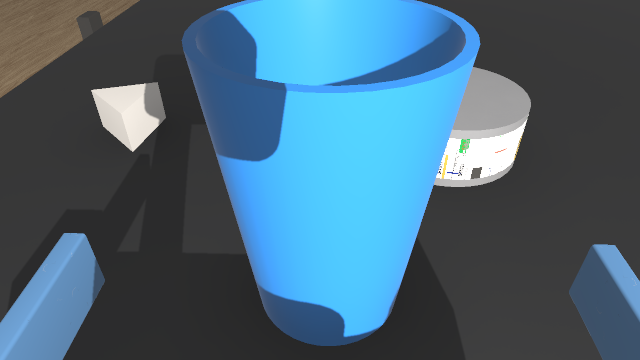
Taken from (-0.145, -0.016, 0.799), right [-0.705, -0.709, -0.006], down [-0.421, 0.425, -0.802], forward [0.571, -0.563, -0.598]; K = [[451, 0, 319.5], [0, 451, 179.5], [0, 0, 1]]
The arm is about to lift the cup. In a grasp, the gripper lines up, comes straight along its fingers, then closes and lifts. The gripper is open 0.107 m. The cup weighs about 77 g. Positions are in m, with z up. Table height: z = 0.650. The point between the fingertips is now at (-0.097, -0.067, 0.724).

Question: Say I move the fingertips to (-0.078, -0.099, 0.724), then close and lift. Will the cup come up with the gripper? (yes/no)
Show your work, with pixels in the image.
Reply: Open fingertips: (180, 164) and (553, 171)
Their height above the table: 0.074 m
Way in: clear.
The fingers overlap it by 0.019 m from their tips.
They meet a corner or a slope.
That's too steep for friction to hold.
Answer: no
